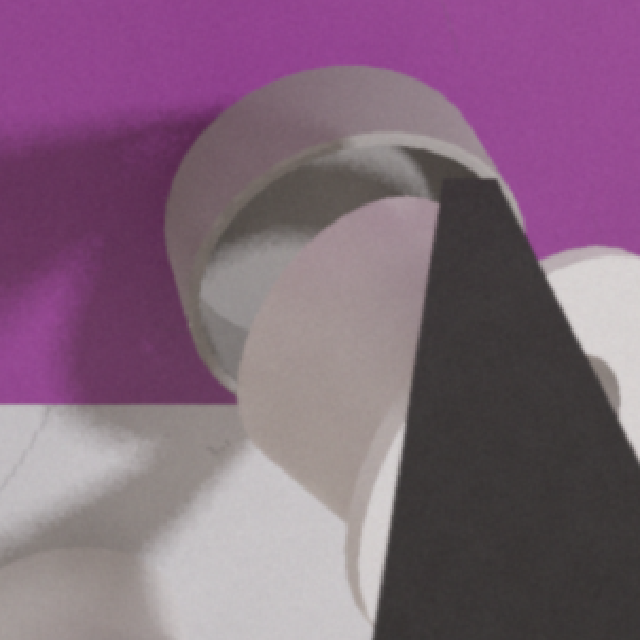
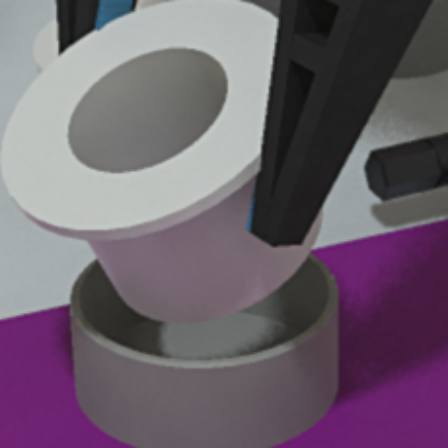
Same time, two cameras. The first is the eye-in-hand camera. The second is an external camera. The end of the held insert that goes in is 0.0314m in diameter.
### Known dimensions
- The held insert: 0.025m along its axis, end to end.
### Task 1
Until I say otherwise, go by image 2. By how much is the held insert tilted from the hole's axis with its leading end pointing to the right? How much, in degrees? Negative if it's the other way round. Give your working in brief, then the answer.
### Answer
Leading end at (215, 235)
20 mm back along its center line: (161, 136)
If it were straight, that would be at (211, 106)
The difference has a component of 50.7 px to the left
At about 7.5 px/mm, that's 50.7 / 7.5 = 6.8 mm
Its rear end leans asin(6.8 / 20) = 20° that way, so its leading end points to the right
Answer: 20

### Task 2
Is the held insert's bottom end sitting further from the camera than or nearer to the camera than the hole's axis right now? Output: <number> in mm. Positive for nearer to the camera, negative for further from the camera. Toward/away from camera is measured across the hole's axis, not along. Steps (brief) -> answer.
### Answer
Image 2: leading end at (215, 235), hole at (203, 291)
Image 1: leading end at (362, 336), hole at (362, 287)
Let g be the gap along the axis, d the offset away from image 2's camera, and s the offset to the right in image 2
s ≈ 1.9 mm
In image 2 it looks 7.7 mm out along the axis: 0.85 g + 0.52 d = 7.7
In image 1 it looks -2.1 mm across the axis (right is positive): -0.79 d - 0.61 s = -2.1
Solving: g = 8.3 mm, d = 1.2 mm
Answer: -1.2

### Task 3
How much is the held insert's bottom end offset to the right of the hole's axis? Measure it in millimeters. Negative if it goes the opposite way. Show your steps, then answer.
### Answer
Leading end at (215, 235), hole at (203, 291)
Gap along the axis ≈ 8.4 mm
Pushed straight in, it lands at (217, 287)
Its miss has a component of 13.8 px to the right
Scale that way ≈ 7.15 px/mm
Offset = 13.8 / 7.15 = 1.9 mm
Answer: 1.9

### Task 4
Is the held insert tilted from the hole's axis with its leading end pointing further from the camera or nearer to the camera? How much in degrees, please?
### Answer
Further, 15 degrees
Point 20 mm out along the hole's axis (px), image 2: (199, 165)
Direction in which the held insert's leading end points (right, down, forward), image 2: [0.40, 0.66, 0.64]
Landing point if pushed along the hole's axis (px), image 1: (341, 289)

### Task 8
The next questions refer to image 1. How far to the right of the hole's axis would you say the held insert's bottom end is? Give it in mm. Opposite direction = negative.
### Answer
-2.1

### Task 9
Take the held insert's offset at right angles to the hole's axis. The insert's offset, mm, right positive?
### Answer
-2.1 mm
